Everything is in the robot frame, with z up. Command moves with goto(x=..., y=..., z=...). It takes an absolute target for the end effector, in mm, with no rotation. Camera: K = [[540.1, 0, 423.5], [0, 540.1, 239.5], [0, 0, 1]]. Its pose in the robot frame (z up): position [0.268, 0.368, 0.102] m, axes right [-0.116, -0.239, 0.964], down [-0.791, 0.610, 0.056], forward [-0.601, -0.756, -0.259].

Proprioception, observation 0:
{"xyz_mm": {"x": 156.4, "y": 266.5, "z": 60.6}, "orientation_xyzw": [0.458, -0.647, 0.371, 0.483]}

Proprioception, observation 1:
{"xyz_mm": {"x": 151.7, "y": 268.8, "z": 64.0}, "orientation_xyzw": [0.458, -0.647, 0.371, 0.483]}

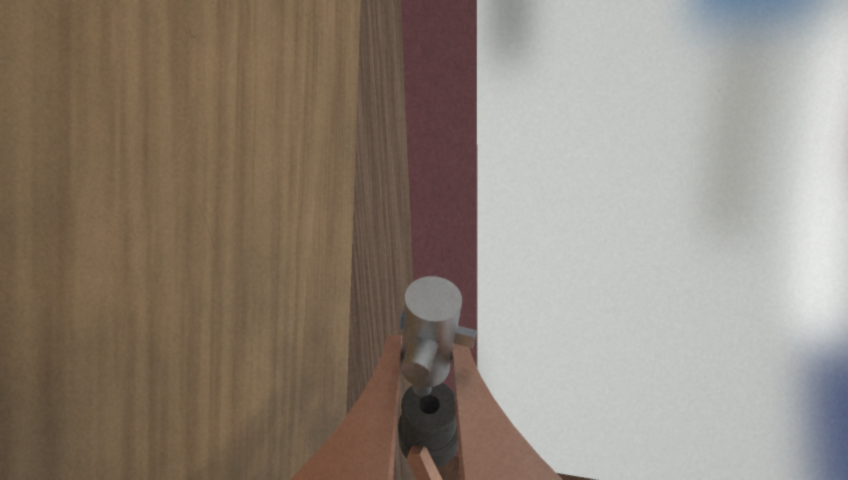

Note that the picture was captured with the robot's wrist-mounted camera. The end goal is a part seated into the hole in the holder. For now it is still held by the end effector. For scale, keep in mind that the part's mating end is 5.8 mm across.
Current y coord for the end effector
268.8
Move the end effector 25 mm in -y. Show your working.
Now at {"x": 151.7, "y": 268.8, "z": 64.0}
Move by {"x": 0.0, "y": -25.0, "z": 0.0}
x: 151.7 + 0.0 = 151.7
y: 268.8 - 25.0 = 243.8
z: 64.0 + 0.0 = 64.0
Final answer: goto(x=151.7, y=243.8, z=64.0)
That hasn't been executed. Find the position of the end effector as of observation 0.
{"x": 156.4, "y": 266.5, "z": 60.6}
